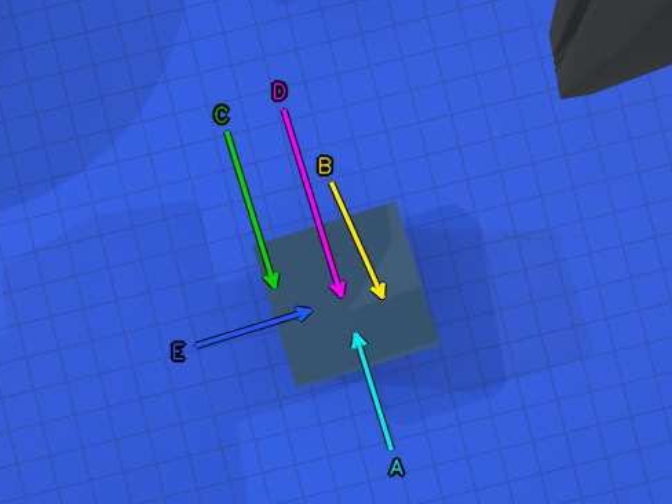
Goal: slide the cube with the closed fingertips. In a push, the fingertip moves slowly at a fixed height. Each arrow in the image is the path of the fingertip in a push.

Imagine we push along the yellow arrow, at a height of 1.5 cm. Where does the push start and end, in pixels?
From [331, 183] to [382, 296]

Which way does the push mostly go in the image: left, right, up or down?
down

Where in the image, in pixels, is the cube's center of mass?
[343, 299]

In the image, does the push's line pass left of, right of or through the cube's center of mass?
Right of it

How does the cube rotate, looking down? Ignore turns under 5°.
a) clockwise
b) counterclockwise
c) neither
a
